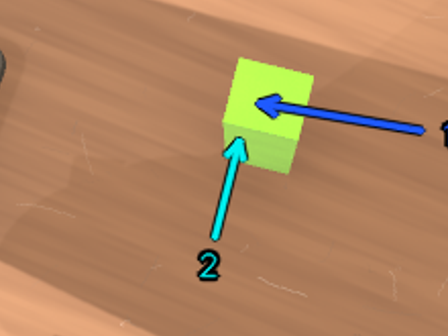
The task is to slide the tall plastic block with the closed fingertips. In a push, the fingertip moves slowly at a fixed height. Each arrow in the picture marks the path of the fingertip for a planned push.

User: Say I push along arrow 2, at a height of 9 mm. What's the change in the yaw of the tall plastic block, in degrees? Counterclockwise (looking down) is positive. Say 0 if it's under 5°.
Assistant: -37
